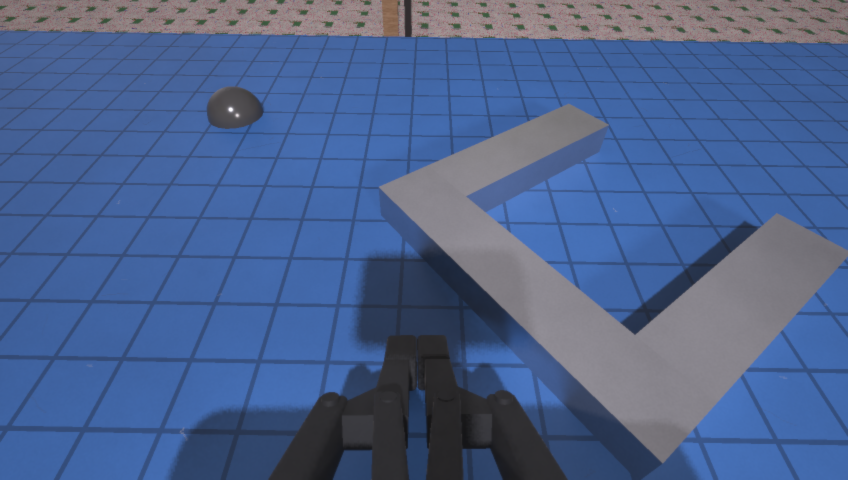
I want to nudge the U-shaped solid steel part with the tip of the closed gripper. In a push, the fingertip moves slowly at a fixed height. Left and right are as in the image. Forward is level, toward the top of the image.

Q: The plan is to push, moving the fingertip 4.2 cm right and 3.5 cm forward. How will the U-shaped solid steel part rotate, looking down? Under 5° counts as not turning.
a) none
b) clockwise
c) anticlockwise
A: a

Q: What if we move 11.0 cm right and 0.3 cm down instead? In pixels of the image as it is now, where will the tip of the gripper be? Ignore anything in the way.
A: (714, 356)

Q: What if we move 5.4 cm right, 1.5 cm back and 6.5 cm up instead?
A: (649, 270)
